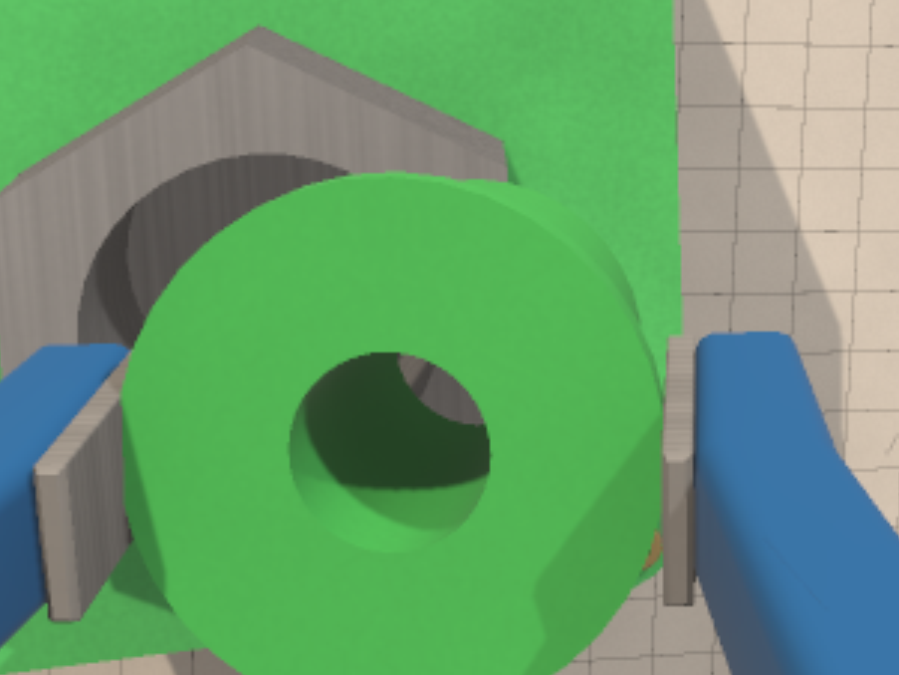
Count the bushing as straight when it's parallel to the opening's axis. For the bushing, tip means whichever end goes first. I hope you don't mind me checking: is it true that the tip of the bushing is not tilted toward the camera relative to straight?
Yes
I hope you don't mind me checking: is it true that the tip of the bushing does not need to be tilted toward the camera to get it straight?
No
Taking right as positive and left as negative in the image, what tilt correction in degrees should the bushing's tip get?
-15°
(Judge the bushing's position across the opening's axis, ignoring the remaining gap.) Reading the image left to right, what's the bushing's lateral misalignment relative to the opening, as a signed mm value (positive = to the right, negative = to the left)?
+18.7 mm
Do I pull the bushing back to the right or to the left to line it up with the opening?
left
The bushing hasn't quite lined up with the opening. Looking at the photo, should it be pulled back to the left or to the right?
It should be pulled back to the left.
